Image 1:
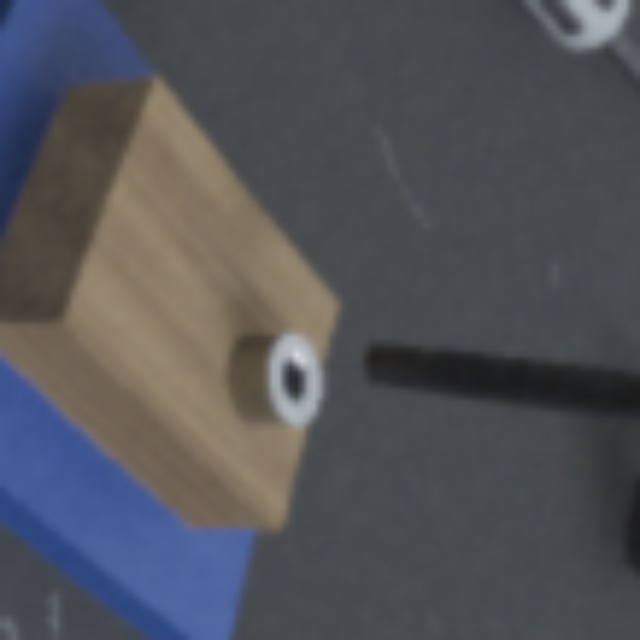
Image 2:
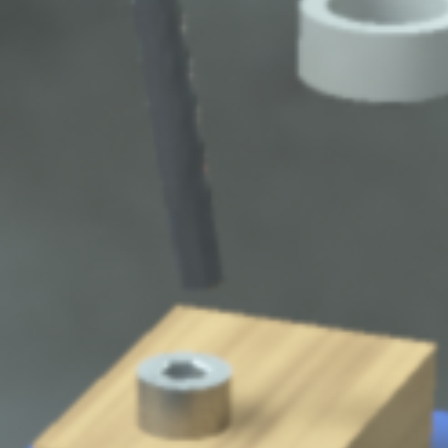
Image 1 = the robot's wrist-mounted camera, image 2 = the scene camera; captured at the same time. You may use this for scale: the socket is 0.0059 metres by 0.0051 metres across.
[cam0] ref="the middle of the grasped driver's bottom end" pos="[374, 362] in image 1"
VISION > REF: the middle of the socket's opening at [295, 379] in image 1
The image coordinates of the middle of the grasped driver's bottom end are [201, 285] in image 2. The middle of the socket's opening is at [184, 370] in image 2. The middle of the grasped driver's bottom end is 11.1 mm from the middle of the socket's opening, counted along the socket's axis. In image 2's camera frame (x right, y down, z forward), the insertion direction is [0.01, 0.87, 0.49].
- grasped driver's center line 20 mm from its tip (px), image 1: [510, 381]
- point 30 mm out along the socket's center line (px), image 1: [507, 370]
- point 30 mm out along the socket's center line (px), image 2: [187, 128]
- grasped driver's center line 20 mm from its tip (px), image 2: [175, 120]
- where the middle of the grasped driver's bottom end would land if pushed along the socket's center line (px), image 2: [200, 373]
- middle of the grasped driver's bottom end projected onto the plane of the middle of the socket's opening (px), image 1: [300, 365]

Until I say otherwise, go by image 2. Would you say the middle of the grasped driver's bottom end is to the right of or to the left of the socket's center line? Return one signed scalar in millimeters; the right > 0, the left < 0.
+1.9

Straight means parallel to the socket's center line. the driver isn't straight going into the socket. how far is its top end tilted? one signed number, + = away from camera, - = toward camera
+4°

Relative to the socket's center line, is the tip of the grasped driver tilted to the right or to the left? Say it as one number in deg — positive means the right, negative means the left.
+9

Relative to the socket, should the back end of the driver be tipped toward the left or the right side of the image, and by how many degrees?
Toward the right side, 9 degrees
